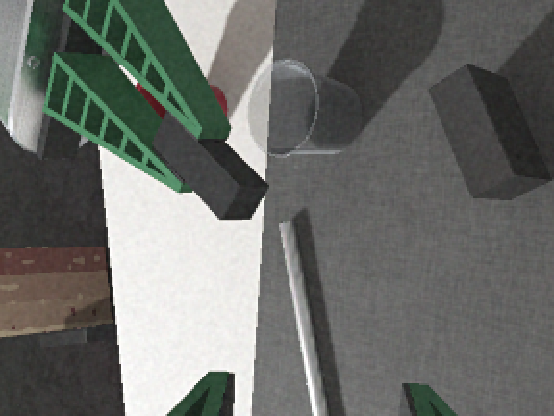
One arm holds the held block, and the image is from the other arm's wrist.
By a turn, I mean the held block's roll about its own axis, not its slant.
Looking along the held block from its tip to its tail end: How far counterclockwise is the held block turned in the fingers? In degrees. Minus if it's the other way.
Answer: -8
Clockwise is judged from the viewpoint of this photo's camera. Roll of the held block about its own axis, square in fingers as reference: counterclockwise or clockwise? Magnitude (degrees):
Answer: 8° clockwise
